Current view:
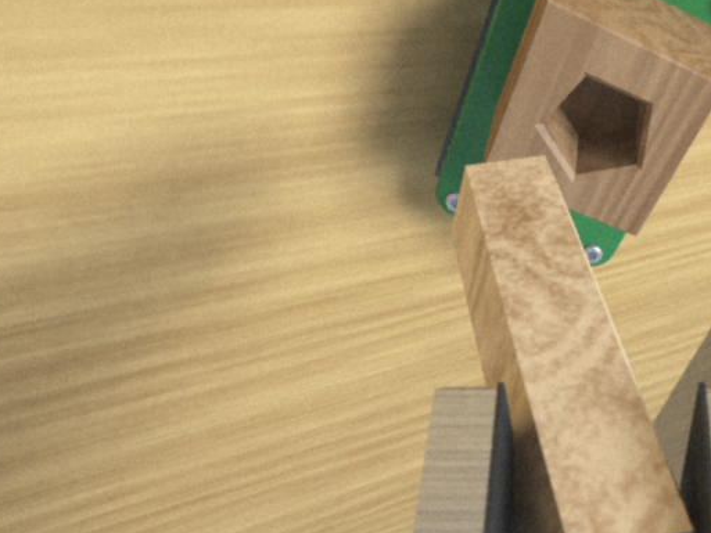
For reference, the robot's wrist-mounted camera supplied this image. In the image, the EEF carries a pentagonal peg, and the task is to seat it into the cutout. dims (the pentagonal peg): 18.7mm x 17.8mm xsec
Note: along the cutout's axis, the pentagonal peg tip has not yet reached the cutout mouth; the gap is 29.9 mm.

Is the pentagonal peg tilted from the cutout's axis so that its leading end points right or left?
Left
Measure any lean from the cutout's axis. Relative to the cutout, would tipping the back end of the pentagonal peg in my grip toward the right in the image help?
No
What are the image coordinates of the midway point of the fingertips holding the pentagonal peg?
[601, 439]
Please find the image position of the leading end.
[509, 205]
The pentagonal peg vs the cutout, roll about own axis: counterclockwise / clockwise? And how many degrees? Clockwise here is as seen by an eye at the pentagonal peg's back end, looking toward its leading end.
24.1° counterclockwise
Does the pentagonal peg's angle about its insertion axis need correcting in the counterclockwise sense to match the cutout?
No.
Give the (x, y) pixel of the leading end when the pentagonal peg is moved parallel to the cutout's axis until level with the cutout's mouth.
[526, 111]
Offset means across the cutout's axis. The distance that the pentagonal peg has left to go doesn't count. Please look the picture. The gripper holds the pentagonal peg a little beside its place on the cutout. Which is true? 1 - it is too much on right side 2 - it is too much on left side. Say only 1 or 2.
2
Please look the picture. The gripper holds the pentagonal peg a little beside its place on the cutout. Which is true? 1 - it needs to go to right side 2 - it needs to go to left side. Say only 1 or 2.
1
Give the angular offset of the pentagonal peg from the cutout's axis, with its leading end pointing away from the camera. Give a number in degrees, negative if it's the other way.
-0.3
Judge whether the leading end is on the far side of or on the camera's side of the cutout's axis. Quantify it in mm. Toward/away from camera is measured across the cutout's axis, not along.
2.1 mm to the camera's side
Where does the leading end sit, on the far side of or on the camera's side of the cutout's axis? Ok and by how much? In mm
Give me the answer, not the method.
2.1 mm to the camera's side
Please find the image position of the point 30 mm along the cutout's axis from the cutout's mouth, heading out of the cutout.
[592, 228]
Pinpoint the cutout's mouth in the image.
[597, 132]
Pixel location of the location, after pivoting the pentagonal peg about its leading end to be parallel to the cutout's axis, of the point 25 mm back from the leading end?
[490, 313]
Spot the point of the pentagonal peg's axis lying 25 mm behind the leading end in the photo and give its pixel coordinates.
[544, 315]
